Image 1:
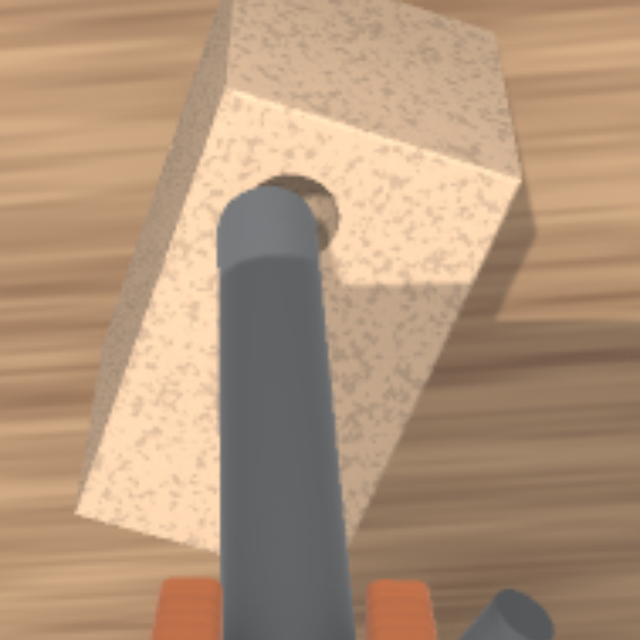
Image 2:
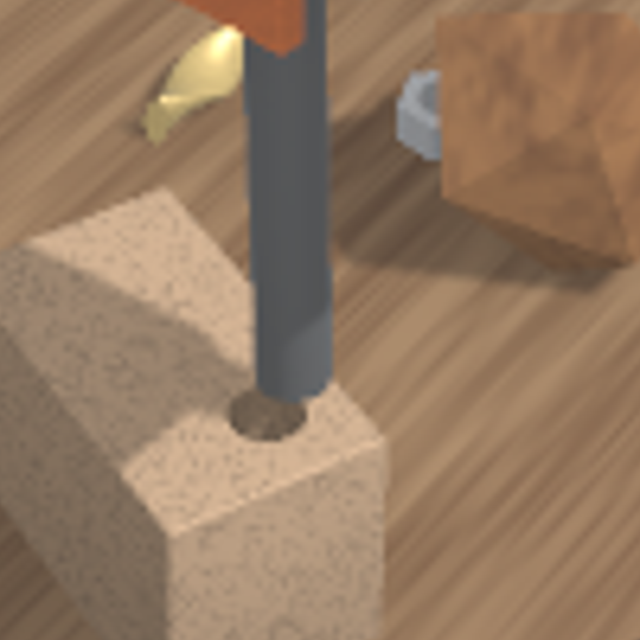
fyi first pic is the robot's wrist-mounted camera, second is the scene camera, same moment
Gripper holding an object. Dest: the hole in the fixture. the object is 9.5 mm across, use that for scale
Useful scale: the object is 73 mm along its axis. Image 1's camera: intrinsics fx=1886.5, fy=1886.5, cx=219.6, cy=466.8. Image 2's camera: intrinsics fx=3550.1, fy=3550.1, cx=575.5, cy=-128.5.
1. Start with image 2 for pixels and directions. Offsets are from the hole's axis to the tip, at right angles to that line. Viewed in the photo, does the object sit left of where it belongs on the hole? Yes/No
No
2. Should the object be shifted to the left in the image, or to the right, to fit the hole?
It should be shifted to the left.
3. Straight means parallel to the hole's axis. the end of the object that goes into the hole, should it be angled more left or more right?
left
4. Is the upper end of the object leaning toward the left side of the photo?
Yes
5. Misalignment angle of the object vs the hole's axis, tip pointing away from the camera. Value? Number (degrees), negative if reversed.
+2
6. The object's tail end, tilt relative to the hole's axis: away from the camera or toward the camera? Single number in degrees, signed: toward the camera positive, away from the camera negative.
+2
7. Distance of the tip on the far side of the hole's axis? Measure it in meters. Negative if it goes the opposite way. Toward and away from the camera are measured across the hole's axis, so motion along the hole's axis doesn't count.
+0.0001
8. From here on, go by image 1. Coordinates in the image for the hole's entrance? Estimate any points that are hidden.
(290, 218)
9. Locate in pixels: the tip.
(266, 230)
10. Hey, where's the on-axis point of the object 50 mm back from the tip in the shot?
(284, 564)
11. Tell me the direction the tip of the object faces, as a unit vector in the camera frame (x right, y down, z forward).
[-0.01, -0.60, 0.80]
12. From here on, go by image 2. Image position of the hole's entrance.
(267, 413)
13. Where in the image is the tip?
(293, 373)
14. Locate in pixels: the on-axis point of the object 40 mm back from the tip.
(287, 129)
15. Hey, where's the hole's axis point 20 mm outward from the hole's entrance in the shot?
(267, 292)
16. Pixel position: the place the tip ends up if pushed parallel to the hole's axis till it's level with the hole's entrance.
(293, 412)
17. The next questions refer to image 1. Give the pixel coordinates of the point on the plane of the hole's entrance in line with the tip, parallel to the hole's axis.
(268, 197)
